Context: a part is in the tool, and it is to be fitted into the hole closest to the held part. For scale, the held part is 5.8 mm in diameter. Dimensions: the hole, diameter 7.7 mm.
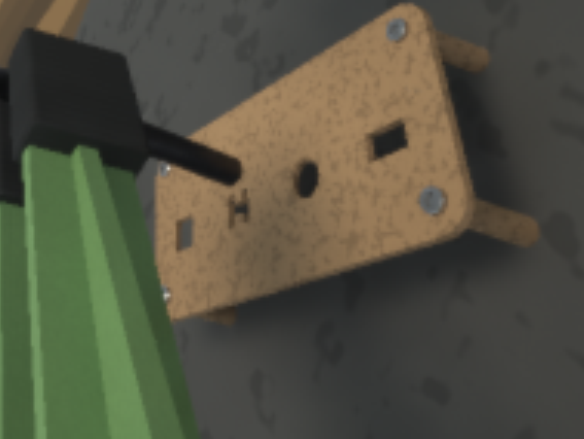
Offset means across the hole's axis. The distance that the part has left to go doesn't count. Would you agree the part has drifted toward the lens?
Yes
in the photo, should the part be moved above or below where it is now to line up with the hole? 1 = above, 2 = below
1
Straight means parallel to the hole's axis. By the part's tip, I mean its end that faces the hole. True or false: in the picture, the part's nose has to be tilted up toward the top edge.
True
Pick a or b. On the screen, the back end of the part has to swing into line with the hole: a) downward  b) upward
a
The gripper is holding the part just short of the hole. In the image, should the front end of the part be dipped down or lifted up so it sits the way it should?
up
